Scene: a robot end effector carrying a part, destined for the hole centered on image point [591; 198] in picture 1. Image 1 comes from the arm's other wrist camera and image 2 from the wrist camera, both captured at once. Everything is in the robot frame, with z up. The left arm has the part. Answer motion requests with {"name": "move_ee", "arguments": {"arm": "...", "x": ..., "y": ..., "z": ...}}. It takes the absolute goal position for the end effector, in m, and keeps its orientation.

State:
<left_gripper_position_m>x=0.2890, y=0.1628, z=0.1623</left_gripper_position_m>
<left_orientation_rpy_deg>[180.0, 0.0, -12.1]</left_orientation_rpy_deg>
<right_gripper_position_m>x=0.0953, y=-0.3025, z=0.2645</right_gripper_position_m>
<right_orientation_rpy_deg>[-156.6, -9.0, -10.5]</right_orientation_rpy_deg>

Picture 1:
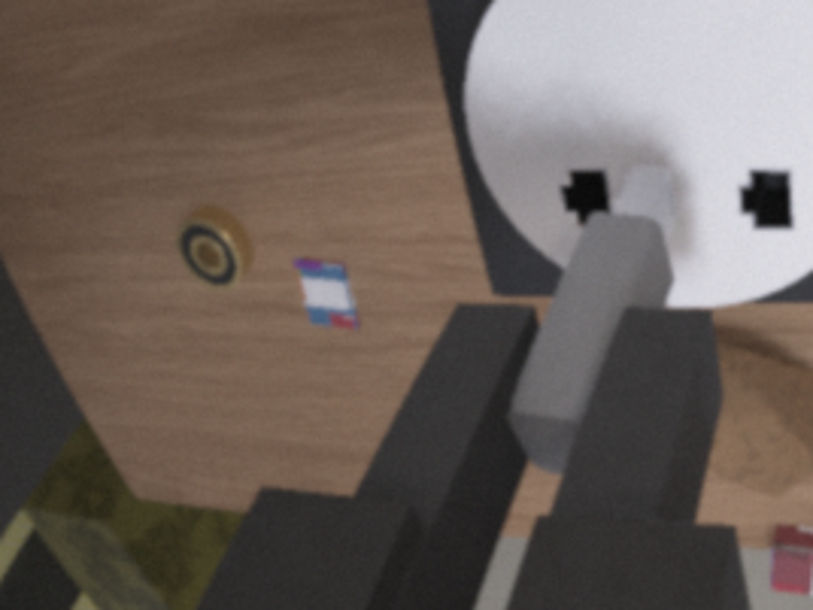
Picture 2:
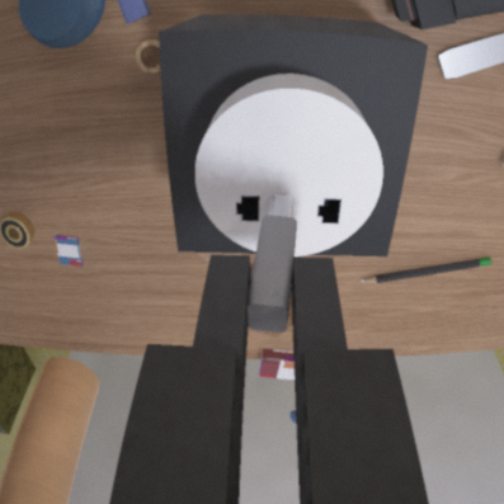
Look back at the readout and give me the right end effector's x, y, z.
x=0.0953, y=-0.3025, z=0.2645

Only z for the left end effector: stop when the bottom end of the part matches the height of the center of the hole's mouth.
{"name": "move_ee", "arguments": {"arm": "left", "x": 0.2890, "y": 0.1628, "z": 0.1606}}

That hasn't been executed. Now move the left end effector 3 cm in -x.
{"name": "move_ee", "arguments": {"arm": "left", "x": 0.2590, "y": 0.1628, "z": 0.1623}}
